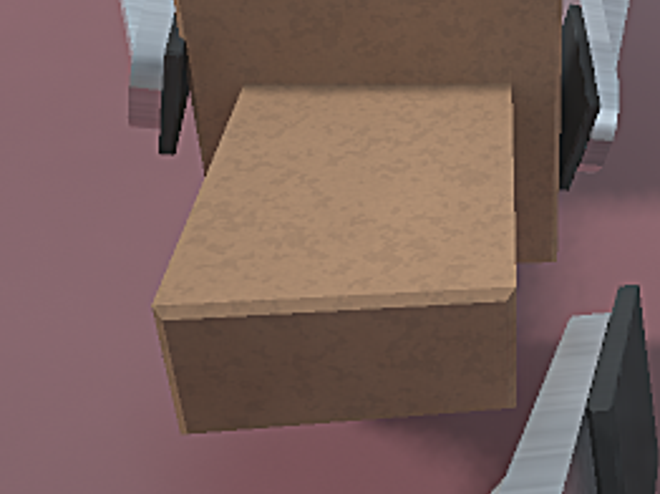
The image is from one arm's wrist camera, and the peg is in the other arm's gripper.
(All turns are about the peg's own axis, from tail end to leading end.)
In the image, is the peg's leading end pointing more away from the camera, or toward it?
toward
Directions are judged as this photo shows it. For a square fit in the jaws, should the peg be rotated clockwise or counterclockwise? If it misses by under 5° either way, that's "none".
clockwise
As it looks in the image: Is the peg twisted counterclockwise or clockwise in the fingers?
counterclockwise
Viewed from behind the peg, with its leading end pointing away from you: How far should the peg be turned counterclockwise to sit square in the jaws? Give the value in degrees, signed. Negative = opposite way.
12
